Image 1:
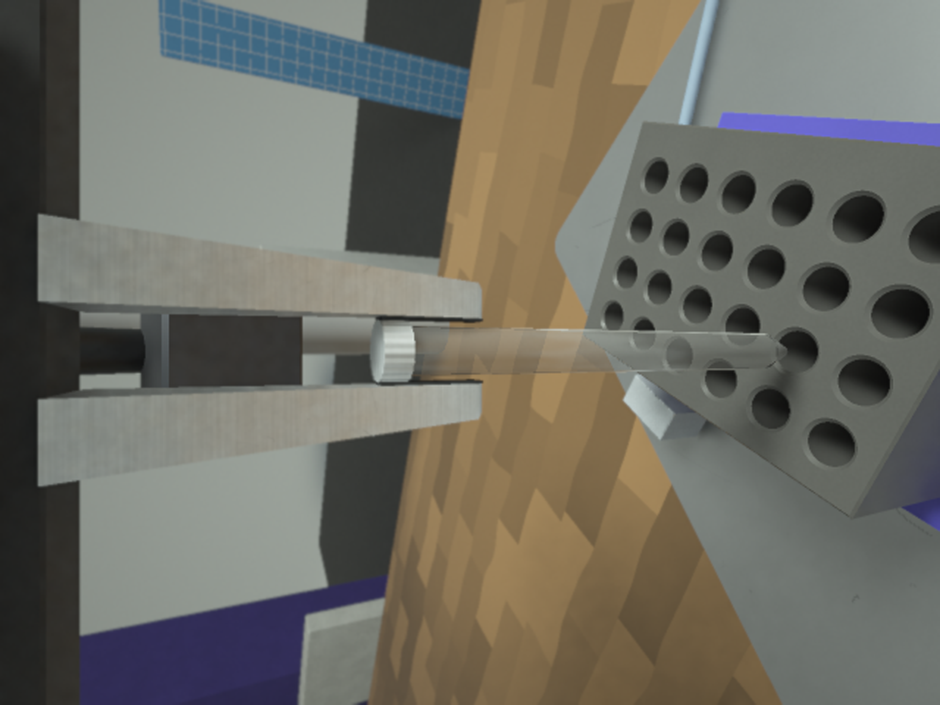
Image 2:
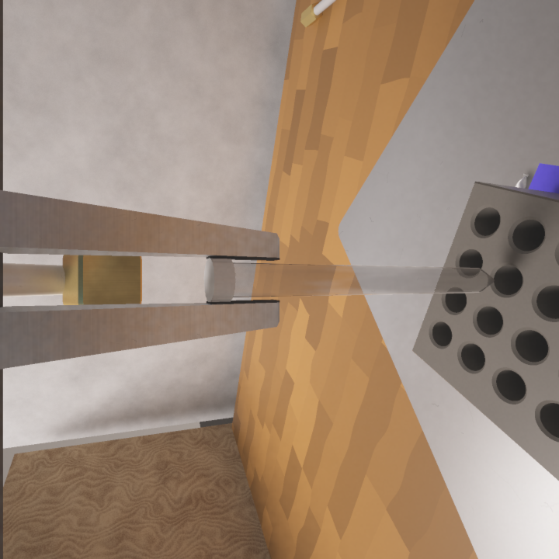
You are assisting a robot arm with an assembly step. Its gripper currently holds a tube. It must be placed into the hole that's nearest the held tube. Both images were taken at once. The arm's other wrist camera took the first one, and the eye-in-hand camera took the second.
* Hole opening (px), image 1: (793, 351)
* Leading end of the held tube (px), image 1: (783, 351)
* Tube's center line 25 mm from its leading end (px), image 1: (709, 351)
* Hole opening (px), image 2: (505, 280)
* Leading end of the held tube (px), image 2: (491, 280)
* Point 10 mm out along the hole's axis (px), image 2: (485, 279)
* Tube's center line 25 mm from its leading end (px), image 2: (439, 280)
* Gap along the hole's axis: 5.9 mm
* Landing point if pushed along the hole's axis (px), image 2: (502, 280)
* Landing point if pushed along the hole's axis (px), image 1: (798, 351)
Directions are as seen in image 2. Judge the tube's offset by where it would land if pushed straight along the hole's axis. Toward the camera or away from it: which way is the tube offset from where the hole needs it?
Away
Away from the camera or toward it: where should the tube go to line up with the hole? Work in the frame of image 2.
Toward it
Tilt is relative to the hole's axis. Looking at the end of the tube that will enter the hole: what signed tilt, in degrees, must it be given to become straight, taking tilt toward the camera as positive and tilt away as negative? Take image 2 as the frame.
2.4°
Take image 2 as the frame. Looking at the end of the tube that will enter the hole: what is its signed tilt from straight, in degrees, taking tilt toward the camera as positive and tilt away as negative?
-2.4°
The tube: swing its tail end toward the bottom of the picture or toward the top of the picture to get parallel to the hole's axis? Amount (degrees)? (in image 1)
0.3° down
